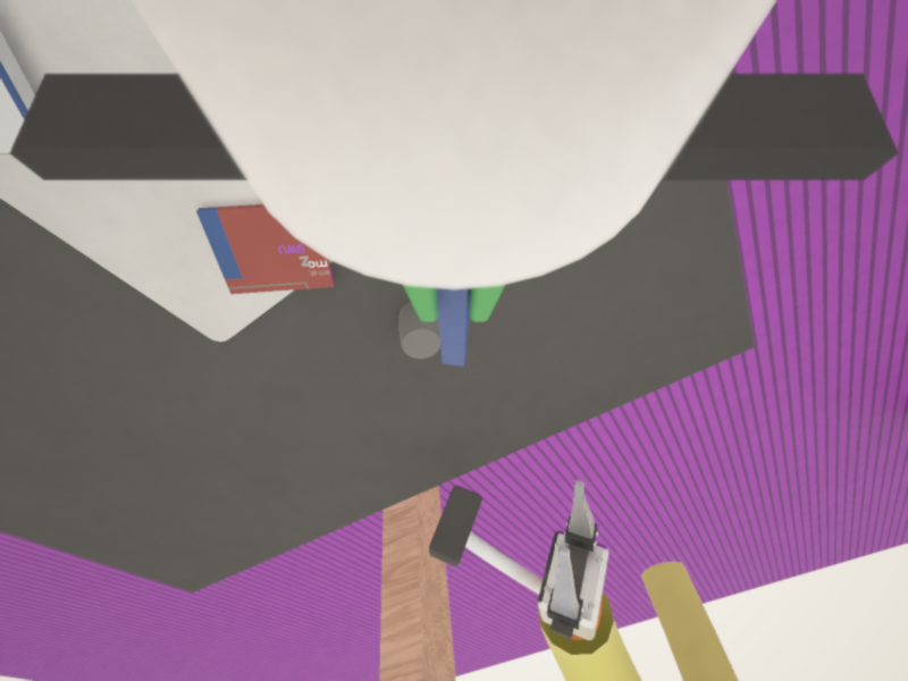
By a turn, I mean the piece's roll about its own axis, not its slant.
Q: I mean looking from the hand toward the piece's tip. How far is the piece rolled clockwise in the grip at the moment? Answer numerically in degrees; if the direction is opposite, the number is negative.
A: +9

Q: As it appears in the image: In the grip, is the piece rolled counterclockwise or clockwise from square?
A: Clockwise

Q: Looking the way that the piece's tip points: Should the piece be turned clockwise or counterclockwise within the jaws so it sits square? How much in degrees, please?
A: Counterclockwise, 9°

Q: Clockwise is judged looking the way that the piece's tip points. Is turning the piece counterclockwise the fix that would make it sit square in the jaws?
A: Yes
